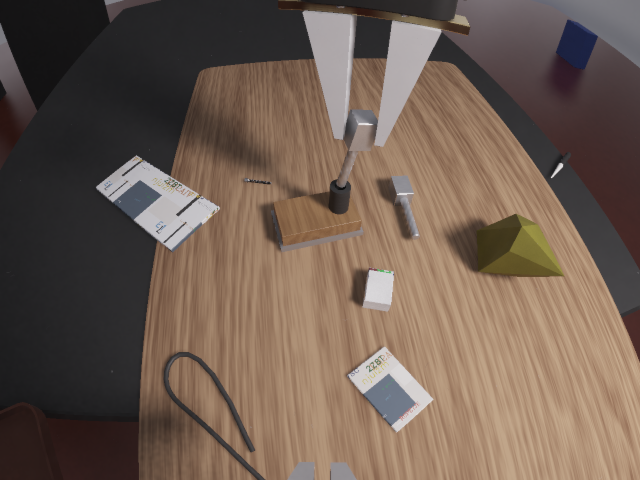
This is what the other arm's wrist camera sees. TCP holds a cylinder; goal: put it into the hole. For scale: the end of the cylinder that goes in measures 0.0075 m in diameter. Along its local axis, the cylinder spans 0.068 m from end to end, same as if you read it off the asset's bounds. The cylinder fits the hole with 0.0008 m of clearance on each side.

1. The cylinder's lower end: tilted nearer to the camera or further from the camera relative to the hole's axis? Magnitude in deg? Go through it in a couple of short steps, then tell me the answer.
If it were straight, the cylinder would be seen about 46° from end-on
It's seen about 46° from end-on
Its rear end leans 46 - 46 = 0°
Final answer: 0 degrees
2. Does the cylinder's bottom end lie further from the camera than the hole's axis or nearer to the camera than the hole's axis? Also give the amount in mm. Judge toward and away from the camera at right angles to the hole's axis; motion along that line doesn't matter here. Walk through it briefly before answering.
Lower end at (340, 184), hole at (340, 186)
Gap along the axis ≈ 1.8 mm
Pushed straight in, it lands at (340, 186)
Its miss has a component of 0.1 px further from the camera
Scale that way ≈ 0.88 px/mm
Offset = 0.1 / 0.88 = 0.1 mm
Final answer: further, 0.1 mm
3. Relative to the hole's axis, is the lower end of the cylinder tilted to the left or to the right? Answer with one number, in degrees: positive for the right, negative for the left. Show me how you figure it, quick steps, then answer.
Lower end at (340, 184)
50 mm back along its center line: (358, 136)
If it were straight, that would be at (345, 133)
The difference has a component of 13.5 px to the right
At about 1.44 px/mm, that's 13.5 / 1.44 = 9.4 mm
Its rear end leans asin(9.4 / 50) = 11° that way, so its lower end points to the left
Final answer: -11
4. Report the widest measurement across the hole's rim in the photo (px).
11 px
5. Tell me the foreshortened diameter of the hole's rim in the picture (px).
8 px
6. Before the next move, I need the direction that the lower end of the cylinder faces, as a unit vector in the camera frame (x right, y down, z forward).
[-0.21, 0.56, 0.80]
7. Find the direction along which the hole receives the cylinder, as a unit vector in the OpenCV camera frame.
[-0.02, 0.60, 0.80]
